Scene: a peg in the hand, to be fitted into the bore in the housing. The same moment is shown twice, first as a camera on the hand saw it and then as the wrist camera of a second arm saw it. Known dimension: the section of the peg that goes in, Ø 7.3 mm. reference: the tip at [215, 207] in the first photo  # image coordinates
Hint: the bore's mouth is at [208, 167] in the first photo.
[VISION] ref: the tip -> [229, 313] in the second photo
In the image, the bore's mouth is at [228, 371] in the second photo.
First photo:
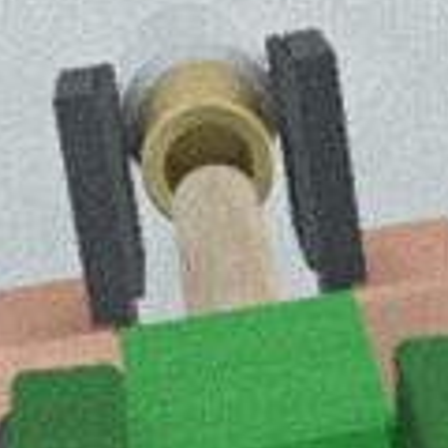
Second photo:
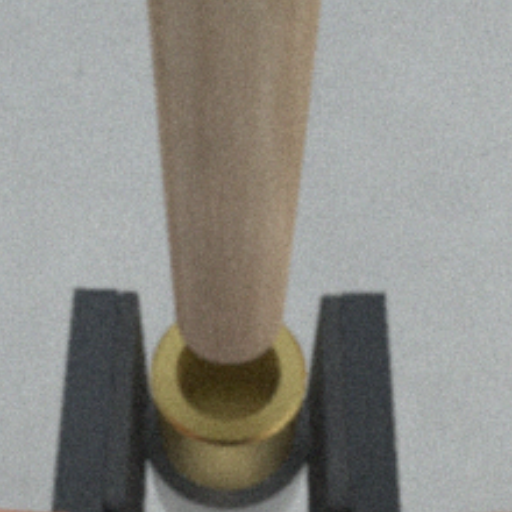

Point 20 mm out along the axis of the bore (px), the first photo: [220, 237]
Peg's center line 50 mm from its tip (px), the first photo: [256, 435]
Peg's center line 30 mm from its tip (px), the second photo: [233, 55]
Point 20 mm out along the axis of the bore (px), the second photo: [230, 263]
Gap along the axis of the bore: 11.9 mm
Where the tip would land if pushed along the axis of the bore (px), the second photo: [228, 371]
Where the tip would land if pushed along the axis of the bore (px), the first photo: [208, 167]

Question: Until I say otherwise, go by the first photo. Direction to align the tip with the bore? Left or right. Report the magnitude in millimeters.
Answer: 0.0 mm

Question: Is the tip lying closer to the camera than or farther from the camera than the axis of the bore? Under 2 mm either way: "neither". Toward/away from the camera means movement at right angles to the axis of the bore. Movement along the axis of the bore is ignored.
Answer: neither
